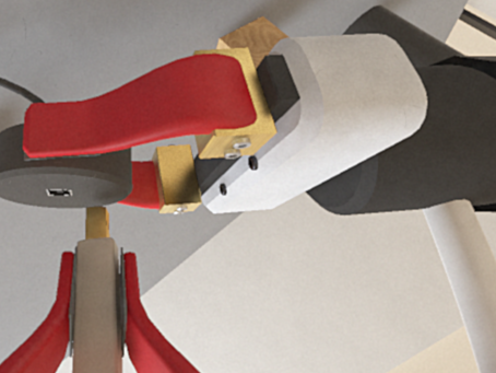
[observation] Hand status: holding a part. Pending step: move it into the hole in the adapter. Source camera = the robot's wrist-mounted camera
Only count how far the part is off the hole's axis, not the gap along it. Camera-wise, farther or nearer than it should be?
Farther

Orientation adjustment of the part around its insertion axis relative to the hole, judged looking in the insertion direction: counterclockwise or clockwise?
clockwise

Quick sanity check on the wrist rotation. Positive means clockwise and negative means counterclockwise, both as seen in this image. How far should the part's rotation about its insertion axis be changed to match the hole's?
13°

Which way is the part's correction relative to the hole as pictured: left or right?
Left

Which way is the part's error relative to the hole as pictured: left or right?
Right

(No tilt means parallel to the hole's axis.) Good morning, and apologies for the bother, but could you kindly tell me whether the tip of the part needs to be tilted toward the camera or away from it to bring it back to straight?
Toward
